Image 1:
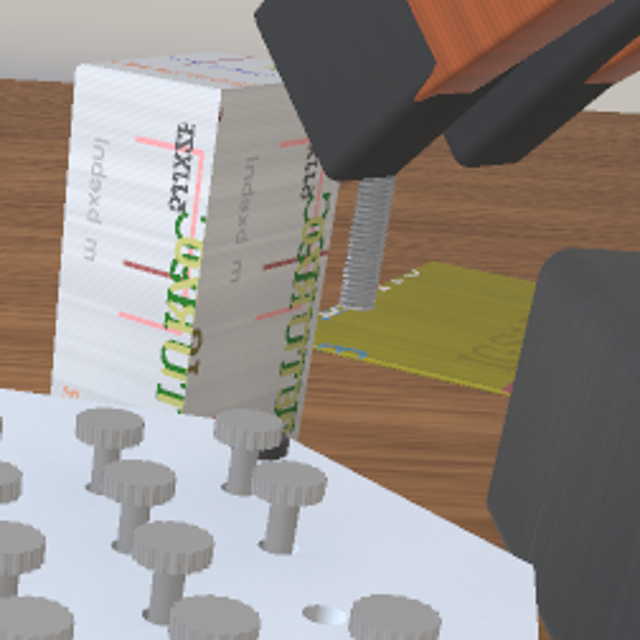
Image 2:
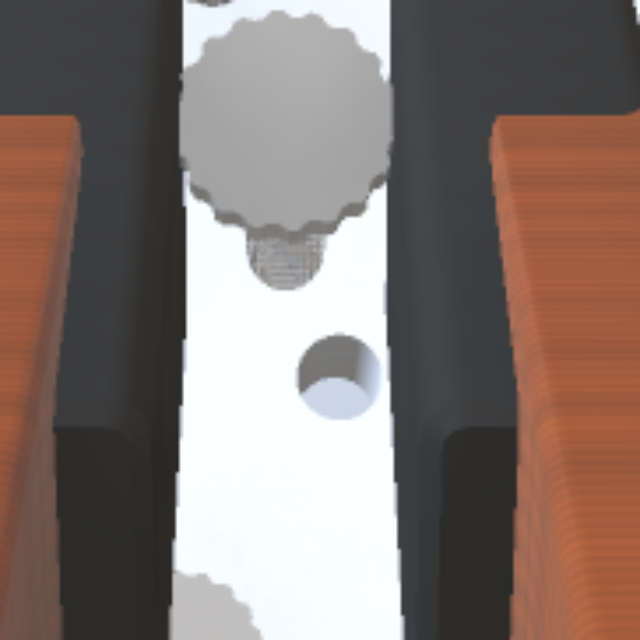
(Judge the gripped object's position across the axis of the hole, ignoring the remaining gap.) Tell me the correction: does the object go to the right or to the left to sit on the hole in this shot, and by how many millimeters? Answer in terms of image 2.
To the right, 2.6 millimeters
